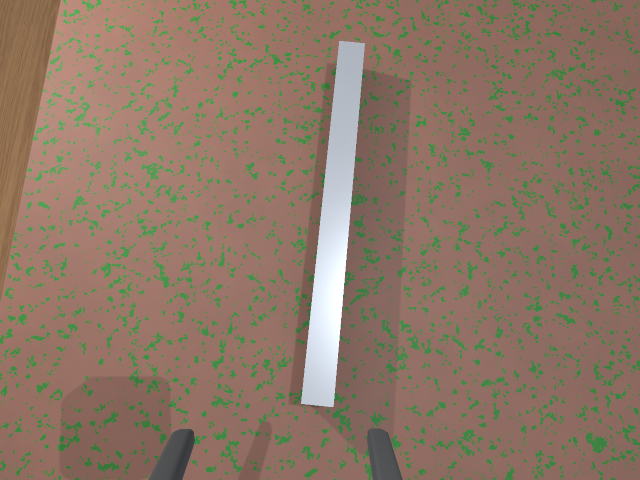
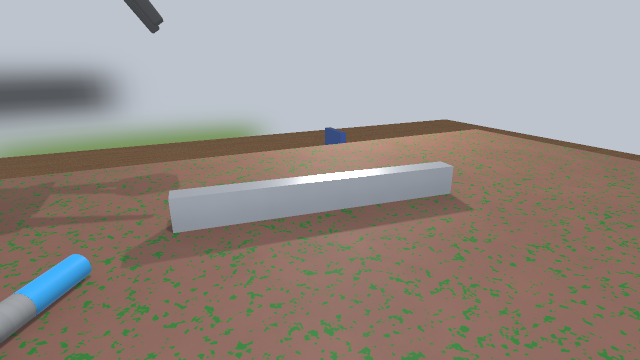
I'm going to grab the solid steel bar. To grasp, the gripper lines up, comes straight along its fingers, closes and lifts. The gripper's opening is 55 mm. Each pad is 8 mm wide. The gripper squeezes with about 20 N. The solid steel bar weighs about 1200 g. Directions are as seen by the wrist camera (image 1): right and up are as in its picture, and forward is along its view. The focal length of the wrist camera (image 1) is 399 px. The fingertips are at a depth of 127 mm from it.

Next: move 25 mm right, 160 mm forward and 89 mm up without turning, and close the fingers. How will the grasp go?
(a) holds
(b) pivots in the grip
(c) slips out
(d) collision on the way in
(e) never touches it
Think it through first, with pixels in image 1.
Open fingertips: (299, 202) and (375, 203)
Their height above the table: 20 mm
Way in: clear.
The fingers overlap it by 14 mm from their tips.
Width at the pads: 20 mm
Once gripped, the pads press on it about 5° from head-on.
Weight: about 1200 g
Center of mass: (335, 209)
The pads can hold that.
Answer: a
